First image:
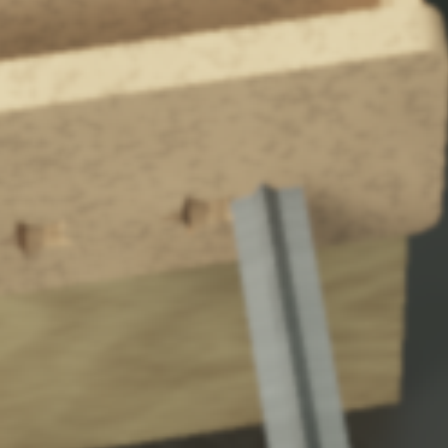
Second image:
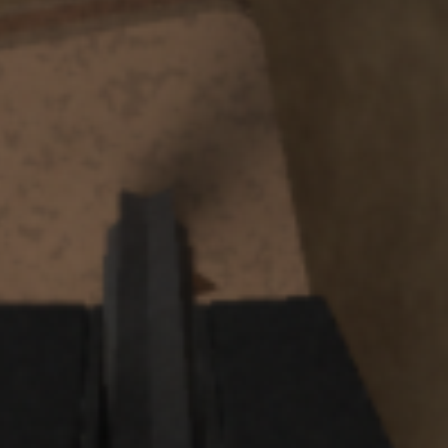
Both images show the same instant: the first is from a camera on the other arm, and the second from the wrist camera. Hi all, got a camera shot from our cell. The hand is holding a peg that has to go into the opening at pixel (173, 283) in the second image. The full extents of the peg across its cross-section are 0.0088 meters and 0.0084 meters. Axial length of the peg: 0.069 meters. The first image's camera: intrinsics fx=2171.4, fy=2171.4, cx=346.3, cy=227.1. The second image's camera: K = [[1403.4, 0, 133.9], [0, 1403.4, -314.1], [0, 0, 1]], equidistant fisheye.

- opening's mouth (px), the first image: (201, 213)
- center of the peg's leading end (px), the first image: (268, 199)
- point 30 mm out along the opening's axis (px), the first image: (236, 444)
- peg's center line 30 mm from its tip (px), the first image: (306, 430)
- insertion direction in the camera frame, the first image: [-0.16, -0.88, 0.44]
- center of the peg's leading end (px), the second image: (146, 219)
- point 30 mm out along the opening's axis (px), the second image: (182, 417)
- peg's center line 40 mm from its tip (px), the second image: (150, 398)
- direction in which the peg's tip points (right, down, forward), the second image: [0.00, 0.00, 1.00]
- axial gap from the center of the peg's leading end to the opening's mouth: 0.1 mm
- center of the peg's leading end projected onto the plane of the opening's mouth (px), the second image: (146, 219)
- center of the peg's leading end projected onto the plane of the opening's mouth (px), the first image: (267, 198)
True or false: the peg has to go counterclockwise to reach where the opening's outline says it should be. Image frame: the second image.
True.
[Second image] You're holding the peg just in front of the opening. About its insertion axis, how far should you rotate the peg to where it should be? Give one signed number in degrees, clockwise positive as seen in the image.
-10°
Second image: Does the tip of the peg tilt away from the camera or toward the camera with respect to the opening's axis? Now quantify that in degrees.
0 deg
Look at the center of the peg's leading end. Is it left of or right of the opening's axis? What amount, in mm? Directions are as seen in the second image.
left, 2.5 mm
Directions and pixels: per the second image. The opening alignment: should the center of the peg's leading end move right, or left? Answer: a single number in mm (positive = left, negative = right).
-2.5
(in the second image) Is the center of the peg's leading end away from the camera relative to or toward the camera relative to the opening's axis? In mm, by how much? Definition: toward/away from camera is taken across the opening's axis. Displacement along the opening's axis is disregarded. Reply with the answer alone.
toward, 7.8 mm
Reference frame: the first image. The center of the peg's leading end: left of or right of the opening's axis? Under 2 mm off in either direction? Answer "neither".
right
